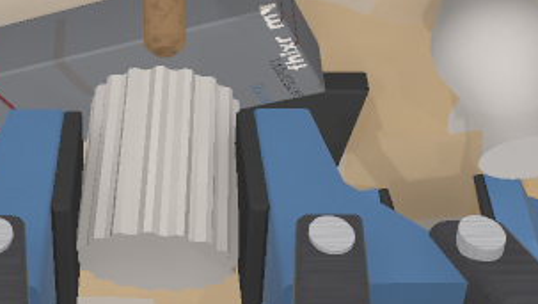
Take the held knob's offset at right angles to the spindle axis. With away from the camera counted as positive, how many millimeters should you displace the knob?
1.6 mm
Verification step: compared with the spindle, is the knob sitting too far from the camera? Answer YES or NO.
NO
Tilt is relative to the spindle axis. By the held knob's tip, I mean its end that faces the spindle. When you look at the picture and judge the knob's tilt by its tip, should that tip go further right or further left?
The tip should go further left.
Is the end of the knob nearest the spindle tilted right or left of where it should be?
right
